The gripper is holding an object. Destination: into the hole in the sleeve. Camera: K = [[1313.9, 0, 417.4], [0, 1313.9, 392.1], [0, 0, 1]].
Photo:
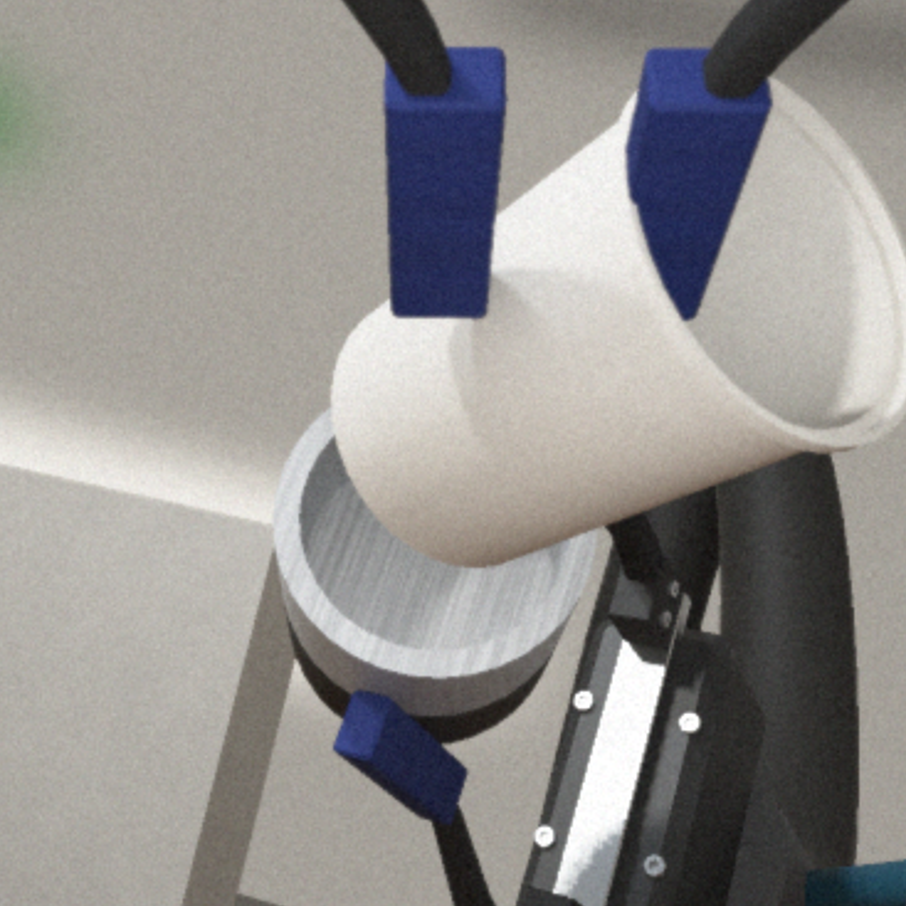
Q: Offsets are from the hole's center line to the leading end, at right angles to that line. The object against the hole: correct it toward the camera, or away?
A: toward the camera
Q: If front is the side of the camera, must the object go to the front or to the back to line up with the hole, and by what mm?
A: To the front, 2 mm.
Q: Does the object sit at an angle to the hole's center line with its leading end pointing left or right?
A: Left
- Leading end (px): (454, 429)
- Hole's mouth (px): (435, 516)
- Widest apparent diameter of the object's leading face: 283 px
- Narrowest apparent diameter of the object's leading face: 212 px
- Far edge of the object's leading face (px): (468, 310)
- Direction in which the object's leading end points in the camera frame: [-0.56, 0.34, 0.76]
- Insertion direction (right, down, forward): [-0.04, 0.45, 0.89]
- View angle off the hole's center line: 22°
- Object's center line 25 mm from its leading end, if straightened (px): (467, 341)
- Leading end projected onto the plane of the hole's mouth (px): (443, 503)
